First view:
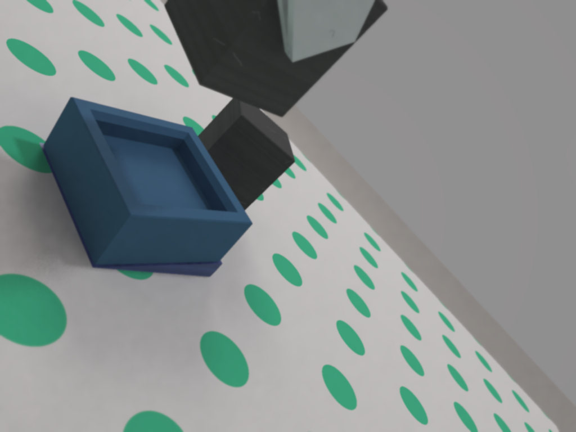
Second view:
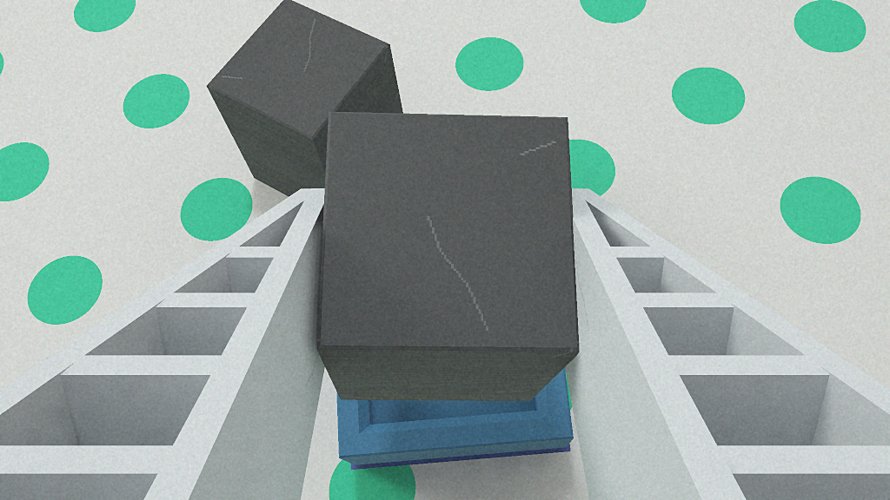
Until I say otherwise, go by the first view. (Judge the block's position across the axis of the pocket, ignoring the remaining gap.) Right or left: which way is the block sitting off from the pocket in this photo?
left

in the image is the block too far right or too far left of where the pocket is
too far left

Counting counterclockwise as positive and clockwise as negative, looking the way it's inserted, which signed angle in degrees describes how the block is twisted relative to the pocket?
-4°

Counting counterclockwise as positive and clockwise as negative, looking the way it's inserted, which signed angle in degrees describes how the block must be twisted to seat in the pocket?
4°

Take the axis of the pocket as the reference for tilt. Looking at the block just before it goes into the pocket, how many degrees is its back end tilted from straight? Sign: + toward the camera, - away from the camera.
+5°

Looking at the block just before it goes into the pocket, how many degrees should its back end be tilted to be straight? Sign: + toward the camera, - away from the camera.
-5°

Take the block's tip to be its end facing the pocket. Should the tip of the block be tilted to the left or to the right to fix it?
The tip should be tilted to the right.

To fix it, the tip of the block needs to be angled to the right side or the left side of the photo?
It needs to be angled to the right side.

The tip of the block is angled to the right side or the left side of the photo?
It is angled to the left side.

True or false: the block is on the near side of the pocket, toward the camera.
True

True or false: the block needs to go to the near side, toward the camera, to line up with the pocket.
False
